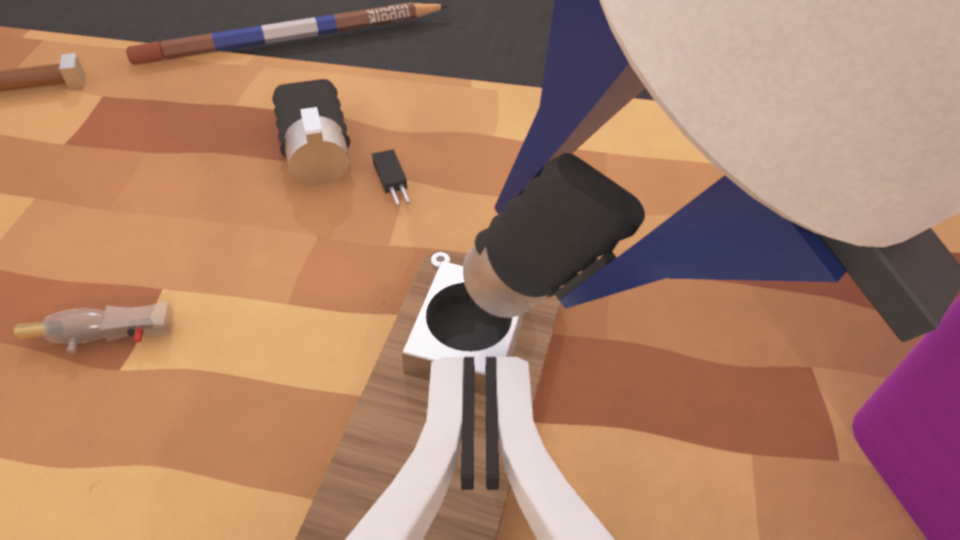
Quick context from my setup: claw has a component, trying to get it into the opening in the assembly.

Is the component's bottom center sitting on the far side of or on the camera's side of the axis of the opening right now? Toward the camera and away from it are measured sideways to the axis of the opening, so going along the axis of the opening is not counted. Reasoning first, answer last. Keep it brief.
Bottom at (497, 281), opening at (468, 315)
Gap along the axis ≈ 17.4 mm
Pushed straight in, it lands at (493, 323)
Its miss has a component of 6.4 px towards the camera
Scale that way ≈ 3.02 px/mm
Offset = 6.4 / 3.02 = 2.1 mm
Answer: Camera's side

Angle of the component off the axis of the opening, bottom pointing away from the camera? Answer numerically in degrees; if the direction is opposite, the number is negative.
8

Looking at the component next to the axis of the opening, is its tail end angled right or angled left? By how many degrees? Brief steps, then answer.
Bottom at (497, 281)
30 mm back along its center line: (567, 219)
If it were straight, that would be at (504, 192)
The difference has a component of 64.1 px right
At about 4.66 px/mm, that's 64.1 / 4.66 = 13.8 mm
Its tail end leans asin(13.8 / 30) = 27° that way, so its bottom points left
Answer: Right, 27 degrees

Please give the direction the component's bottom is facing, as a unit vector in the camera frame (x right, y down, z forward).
[-0.48, 0.45, 0.75]

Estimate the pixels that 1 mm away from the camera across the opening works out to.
3.0
